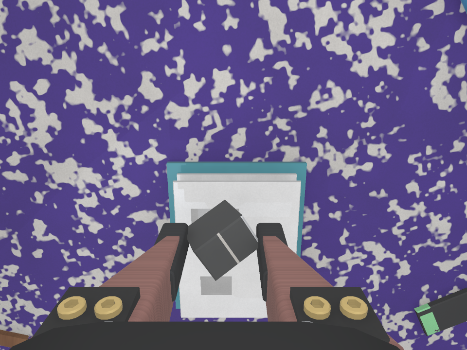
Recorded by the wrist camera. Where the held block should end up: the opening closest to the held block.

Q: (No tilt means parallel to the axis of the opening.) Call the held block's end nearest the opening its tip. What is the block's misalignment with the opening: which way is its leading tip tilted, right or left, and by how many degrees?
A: Left, 17.2 degrees
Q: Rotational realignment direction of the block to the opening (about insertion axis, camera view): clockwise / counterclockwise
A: clockwise
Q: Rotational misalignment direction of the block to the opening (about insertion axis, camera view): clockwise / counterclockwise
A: counterclockwise
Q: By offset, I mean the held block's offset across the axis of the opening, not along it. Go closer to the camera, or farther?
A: Farther.
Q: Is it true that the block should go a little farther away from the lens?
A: Yes
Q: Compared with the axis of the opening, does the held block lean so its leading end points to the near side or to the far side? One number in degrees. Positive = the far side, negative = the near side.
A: 8.6
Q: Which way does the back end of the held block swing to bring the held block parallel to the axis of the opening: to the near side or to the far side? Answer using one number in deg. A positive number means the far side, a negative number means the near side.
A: 8.6
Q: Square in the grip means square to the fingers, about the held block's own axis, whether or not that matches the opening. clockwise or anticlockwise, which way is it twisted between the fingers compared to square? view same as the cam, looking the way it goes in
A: anticlockwise
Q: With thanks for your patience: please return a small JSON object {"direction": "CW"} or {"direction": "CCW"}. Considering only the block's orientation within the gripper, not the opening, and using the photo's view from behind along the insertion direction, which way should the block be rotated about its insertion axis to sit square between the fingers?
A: {"direction": "CW"}
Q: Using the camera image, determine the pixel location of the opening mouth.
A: (215, 224)
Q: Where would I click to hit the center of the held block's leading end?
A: (213, 227)
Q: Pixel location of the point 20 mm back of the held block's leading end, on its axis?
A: (226, 245)
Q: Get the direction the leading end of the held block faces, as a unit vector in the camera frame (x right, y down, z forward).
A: [-0.31, -0.19, 0.93]
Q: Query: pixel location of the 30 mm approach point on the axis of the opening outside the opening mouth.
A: (211, 257)
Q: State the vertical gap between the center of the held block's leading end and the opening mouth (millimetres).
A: 19.7 mm
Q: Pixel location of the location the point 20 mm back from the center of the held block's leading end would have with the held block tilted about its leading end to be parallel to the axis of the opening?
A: (210, 251)
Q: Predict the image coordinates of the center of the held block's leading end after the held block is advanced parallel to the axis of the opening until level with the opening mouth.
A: (215, 208)
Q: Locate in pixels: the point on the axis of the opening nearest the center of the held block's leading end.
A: (212, 244)
